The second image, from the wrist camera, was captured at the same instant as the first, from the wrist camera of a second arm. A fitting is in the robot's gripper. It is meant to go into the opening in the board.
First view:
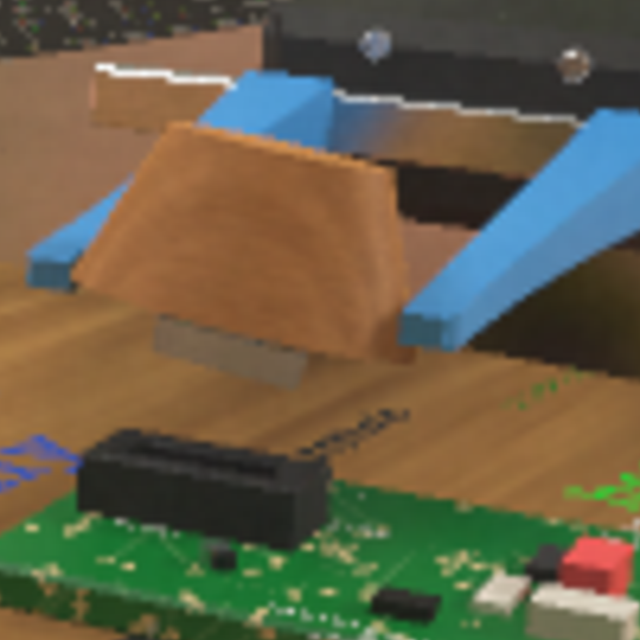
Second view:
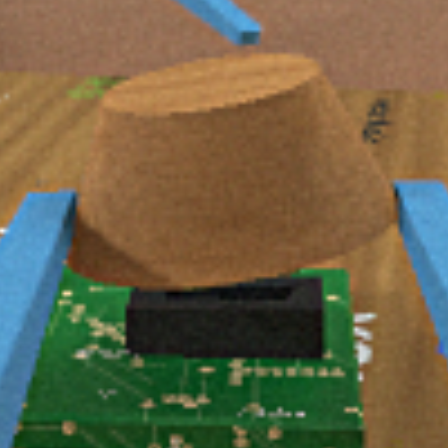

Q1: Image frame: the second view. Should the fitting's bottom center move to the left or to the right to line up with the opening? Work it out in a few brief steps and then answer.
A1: Bottom at [240, 273], opening at [226, 289]
Gap along the axis ≈ 8.1 mm
Pushed straight in, it lands at [240, 327]
Its miss has a component of 13.6 px to the right
Scale that way ≈ 6.82 px/mm
Offset = 13.6 / 6.82 = 2.0 mm
=> left
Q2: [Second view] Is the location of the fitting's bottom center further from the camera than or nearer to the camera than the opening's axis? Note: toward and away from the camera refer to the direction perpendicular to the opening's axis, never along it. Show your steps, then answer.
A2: The second view: bottom at [240, 273], opening at [226, 289]
The first view: bottom at [227, 369], opening at [205, 457]
Let g be the gap along the axis, d the offset away from the second view's camera, and s the offset to the right in the second view
s ≈ 2.0 mm
In the second view it looks 2.1 mm out along the axis: 0.91 g + 0.41 d = 2.1
In the first view it looks 11.6 mm out along the axis: 0.95 g - 0.29 d + 0.1 s = 11.6
Solving: g = 8.1 mm, d = -12.8 mm
=> nearer
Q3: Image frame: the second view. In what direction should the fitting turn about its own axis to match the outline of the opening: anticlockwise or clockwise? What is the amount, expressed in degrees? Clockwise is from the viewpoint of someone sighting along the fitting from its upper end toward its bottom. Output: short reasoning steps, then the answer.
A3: Across its bottom, its midline runs from [174, 284] to [306, 263]
Matched to the opening, that would run from [174, 279] to [306, 267]
So it's rolled about 7° anticlockwise
=> 7° clockwise
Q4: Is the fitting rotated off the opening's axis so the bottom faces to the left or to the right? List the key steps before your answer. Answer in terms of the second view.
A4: Bottom at [240, 273]
20 mm back along its center line: [220, 146]
If it were straight, that would be at [239, 136]
The difference has a component of 19.5 px to the left
At about 7.37 px/mm, that's 19.5 / 7.37 = 2.6 mm
Its upper end leans asin(2.6 / 20) = 7° that way, so its bottom points to the right
=> right
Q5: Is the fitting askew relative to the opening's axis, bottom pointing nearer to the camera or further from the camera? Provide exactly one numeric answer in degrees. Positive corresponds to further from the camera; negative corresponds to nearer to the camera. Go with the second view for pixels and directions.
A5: 8
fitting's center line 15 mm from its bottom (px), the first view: [254, 256]
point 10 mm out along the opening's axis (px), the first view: [209, 381]
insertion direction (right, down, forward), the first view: [-0.01, 0.94, 0.34]
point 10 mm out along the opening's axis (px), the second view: [226, 227]
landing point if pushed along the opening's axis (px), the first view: [224, 428]
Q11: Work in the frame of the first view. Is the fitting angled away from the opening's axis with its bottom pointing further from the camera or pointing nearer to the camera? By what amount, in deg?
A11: 5° nearer
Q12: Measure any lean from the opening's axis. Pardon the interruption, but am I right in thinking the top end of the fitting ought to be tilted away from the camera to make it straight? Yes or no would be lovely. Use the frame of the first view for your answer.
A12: No
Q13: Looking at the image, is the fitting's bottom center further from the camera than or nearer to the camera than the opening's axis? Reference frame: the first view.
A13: further
